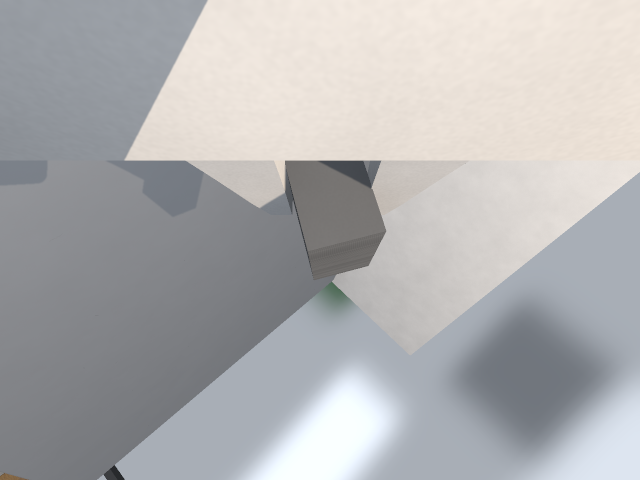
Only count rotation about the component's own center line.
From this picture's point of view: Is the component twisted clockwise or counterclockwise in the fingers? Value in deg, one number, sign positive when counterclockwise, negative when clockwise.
+15
